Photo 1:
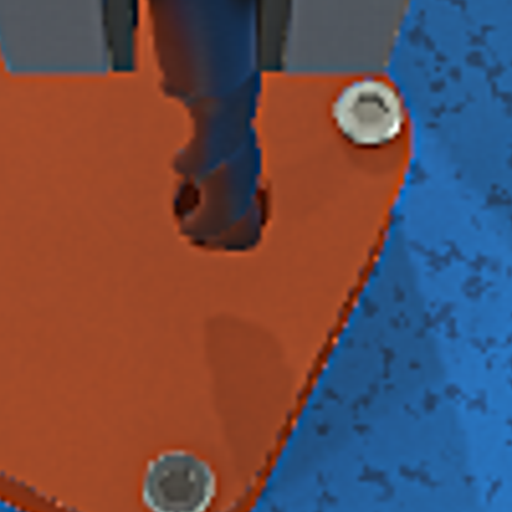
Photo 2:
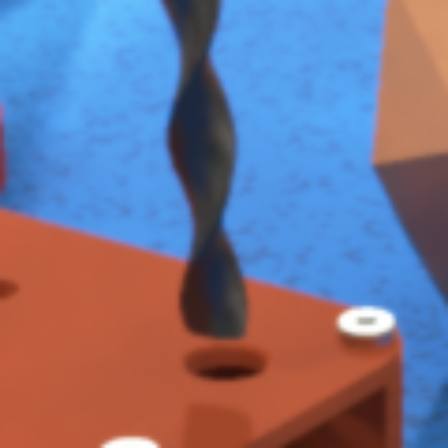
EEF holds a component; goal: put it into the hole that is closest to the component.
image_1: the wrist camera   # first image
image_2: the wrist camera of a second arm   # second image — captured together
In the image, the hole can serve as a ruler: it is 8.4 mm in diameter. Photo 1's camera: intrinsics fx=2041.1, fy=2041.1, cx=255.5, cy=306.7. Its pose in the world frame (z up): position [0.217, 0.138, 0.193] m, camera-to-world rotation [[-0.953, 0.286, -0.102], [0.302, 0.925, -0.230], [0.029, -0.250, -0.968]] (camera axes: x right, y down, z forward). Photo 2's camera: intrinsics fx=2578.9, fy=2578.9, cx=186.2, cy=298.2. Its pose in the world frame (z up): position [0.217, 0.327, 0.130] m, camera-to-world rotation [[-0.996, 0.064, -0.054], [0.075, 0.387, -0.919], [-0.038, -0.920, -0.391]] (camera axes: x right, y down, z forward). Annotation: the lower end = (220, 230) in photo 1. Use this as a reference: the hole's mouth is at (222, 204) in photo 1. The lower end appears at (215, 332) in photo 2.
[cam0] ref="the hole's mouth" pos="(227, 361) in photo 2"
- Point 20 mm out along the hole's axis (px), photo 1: (225, 128)
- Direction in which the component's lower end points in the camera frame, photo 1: [0.00, 0.24, 0.97]
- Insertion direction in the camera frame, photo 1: [-0.03, 0.25, 0.97]
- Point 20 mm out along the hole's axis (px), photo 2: (220, 177)
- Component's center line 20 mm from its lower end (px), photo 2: (201, 143)
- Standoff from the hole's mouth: 5.0 mm
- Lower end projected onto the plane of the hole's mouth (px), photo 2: (217, 377)
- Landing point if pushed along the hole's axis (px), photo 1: (220, 246)
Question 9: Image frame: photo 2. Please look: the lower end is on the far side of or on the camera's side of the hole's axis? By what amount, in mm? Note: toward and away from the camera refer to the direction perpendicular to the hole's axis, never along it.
3.8 mm to the camera's side
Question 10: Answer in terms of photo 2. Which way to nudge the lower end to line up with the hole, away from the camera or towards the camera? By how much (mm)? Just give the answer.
3.8 mm away
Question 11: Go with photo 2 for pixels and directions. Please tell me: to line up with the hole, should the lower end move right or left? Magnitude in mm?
1.1 mm right
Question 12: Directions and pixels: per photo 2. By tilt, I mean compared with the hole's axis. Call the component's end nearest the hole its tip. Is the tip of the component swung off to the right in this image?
Yes.
